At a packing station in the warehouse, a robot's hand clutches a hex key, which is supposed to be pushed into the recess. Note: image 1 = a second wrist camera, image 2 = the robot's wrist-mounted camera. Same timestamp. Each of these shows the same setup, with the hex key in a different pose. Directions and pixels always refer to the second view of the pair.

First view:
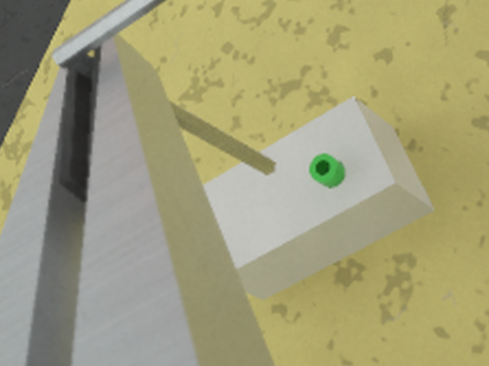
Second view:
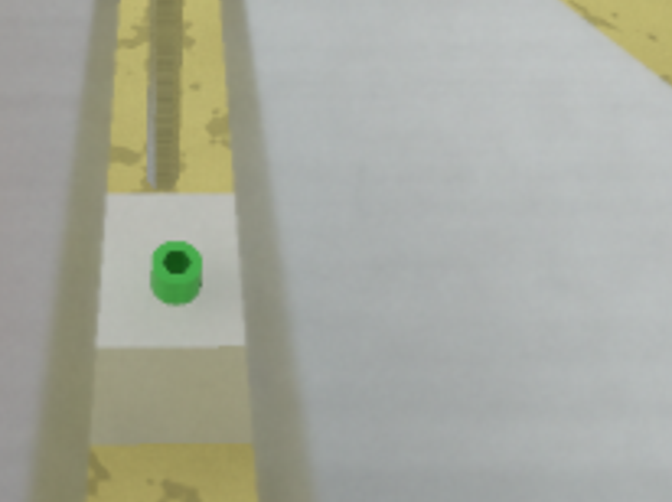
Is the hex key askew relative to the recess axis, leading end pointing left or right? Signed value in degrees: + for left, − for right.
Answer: 0
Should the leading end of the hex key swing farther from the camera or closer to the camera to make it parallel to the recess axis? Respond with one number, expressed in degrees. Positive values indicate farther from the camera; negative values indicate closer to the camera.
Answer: -1
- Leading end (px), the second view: [162, 180]

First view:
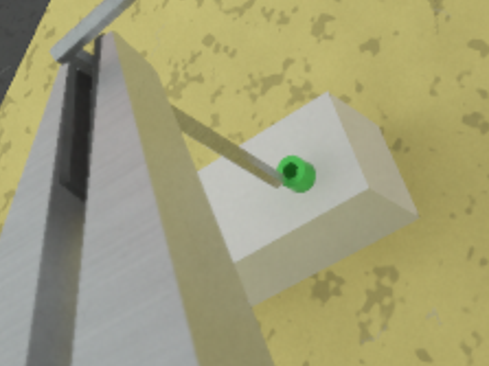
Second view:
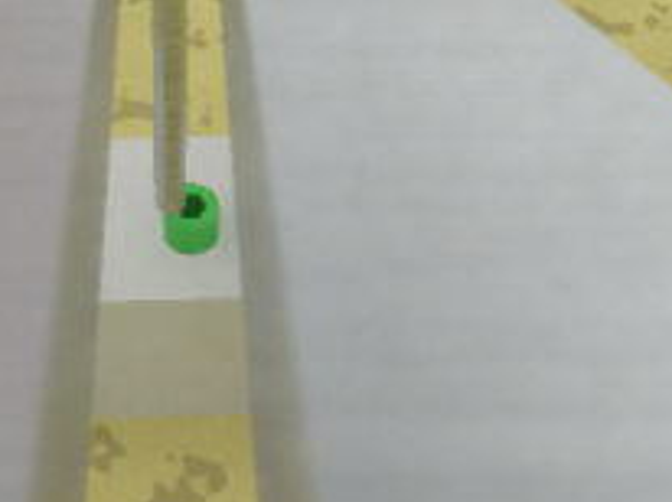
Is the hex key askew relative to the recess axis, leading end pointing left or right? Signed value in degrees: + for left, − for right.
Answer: 2
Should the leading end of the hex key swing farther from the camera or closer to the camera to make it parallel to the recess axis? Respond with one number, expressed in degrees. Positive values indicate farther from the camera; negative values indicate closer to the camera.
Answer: 2
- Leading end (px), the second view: [170, 205]
